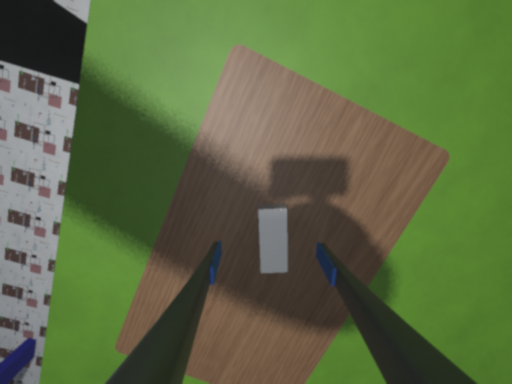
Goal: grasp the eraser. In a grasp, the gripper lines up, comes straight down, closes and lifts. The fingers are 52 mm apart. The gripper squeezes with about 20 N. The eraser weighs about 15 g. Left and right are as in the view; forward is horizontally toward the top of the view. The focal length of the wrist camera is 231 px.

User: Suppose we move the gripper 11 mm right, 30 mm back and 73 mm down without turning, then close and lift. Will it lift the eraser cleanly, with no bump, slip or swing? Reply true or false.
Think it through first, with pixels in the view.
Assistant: Open fingertips: [245, 239] and [304, 240]
Their height above the table: 9 mm
Way in: clear.
The fingers overlap it by 4 mm from their tips.
Width at the pads: 24 mm
Once gripped, the pads press on it head-on.
Weight: about 15 g
Center of mass: [272, 238], 0 mm horizontally from the middle of where it's gripped
The pads can hold that.
Answer: true

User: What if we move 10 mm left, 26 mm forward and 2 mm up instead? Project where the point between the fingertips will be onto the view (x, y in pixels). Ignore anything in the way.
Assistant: [250, 204]

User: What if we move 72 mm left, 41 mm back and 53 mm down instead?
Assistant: [175, 265]

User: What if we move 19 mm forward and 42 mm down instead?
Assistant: [265, 196]

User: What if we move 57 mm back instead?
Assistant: [267, 333]

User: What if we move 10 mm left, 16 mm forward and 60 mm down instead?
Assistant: [251, 193]

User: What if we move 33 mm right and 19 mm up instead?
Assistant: [341, 267]

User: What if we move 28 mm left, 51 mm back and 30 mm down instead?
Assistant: [226, 293]
